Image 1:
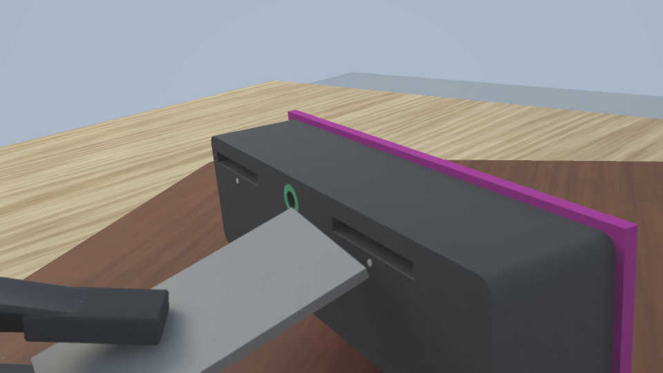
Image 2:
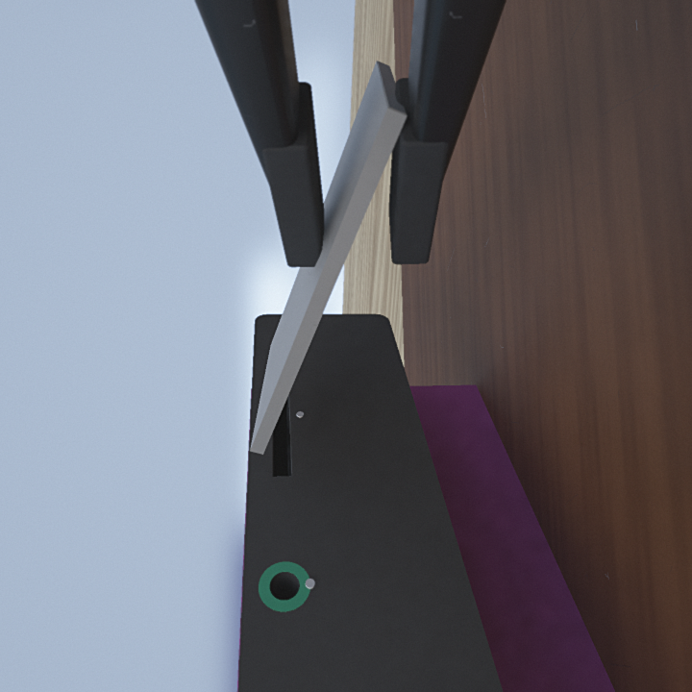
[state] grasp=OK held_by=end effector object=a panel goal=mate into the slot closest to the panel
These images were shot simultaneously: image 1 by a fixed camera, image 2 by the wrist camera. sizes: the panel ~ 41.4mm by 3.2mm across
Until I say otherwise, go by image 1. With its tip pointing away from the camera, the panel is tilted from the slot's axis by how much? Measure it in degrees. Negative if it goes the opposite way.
-9
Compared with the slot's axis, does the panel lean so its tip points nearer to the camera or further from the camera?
nearer
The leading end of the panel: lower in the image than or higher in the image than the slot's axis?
higher
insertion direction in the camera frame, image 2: [-0.07, 0.80, 0.59]
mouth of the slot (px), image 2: [281, 415]
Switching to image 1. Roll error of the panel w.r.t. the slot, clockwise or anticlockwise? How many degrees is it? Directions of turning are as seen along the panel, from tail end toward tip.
7 degrees clockwise
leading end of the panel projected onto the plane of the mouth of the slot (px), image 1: [362, 229]
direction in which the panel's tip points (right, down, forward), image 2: [-0.35, 0.75, 0.55]
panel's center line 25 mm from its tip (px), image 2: [295, 321]
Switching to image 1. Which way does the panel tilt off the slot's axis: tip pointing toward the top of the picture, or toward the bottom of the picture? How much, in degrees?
14 degrees up
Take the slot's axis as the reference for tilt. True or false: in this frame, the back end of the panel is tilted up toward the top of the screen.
False
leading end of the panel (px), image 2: [267, 394]
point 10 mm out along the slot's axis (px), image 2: [281, 389]
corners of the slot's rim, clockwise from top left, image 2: [273, 367], [287, 367], [291, 475], [273, 475]
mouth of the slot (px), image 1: [369, 245]
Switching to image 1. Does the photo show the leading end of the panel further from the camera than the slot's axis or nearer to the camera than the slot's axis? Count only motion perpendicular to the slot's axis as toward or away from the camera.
further
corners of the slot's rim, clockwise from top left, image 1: [331, 216], [412, 262], [413, 279], [332, 230]
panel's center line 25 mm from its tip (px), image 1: [249, 287]
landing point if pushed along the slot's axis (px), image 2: [267, 423]
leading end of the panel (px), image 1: [327, 239]
